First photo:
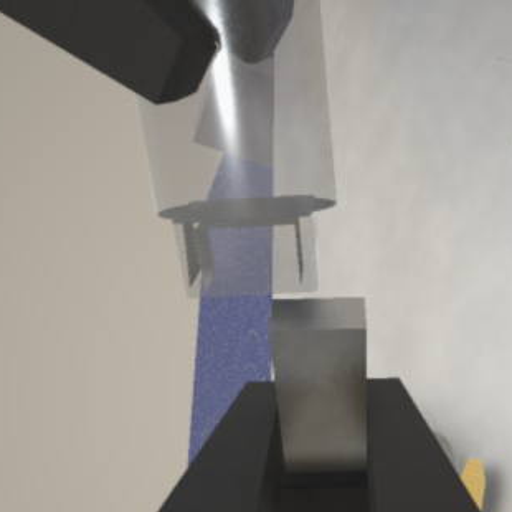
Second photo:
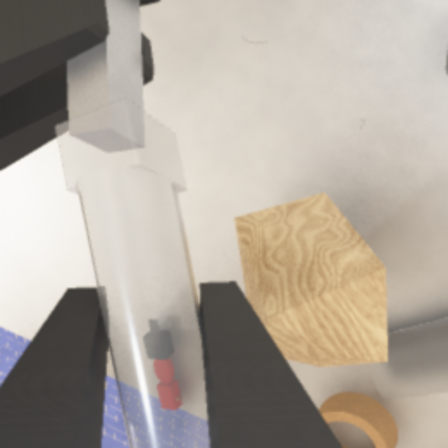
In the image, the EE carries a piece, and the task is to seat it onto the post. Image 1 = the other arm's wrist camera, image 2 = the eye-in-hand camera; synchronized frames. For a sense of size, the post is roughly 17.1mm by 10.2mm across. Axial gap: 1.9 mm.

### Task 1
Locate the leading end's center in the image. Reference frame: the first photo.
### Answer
(256, 279)
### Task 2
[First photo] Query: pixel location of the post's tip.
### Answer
(318, 313)
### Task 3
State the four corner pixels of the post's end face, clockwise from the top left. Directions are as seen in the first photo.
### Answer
(272, 299), (364, 296), (366, 328), (268, 330)
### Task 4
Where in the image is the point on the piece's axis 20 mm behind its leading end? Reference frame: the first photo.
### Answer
(241, 168)
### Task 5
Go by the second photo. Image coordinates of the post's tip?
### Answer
(108, 141)
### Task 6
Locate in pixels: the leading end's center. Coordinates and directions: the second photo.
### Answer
(118, 129)
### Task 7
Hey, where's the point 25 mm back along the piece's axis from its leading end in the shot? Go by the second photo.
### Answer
(141, 244)
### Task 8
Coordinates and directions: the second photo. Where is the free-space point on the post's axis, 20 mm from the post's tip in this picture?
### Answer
(111, 227)
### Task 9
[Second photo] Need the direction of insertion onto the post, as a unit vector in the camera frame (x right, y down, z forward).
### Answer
[-0.04, -1.00, 0.05]
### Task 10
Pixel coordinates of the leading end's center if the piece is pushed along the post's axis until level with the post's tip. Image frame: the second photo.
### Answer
(118, 120)
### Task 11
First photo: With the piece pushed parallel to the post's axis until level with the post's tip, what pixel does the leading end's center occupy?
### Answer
(257, 288)
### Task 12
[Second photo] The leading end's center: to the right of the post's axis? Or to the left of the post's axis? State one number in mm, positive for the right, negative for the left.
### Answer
2
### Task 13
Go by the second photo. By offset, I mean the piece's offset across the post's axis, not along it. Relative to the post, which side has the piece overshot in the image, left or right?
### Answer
Right
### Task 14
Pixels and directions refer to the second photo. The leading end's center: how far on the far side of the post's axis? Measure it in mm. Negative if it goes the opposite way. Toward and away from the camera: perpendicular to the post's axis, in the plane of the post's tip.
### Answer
-15
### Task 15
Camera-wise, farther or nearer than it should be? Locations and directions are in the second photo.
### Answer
Nearer
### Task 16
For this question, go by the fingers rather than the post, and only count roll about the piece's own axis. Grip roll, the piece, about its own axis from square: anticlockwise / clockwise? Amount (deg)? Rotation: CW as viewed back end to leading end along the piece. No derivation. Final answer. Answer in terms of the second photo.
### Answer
Anticlockwise, 24°
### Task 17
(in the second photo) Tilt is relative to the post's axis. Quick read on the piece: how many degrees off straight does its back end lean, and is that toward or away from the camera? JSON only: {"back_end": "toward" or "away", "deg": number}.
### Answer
{"back_end": "toward", "deg": 7}
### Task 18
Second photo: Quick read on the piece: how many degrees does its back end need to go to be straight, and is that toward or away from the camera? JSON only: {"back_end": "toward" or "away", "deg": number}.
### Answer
{"back_end": "away", "deg": 7}
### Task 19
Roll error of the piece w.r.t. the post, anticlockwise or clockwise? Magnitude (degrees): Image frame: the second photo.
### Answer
0°
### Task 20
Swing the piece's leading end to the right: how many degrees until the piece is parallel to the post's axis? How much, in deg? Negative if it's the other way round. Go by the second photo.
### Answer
8
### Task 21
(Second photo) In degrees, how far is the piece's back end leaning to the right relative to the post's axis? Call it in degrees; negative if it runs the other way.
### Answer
8
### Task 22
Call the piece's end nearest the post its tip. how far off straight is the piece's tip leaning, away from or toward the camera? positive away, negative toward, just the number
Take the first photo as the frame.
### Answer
-11°
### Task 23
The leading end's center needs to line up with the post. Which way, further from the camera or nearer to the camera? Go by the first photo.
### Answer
Nearer
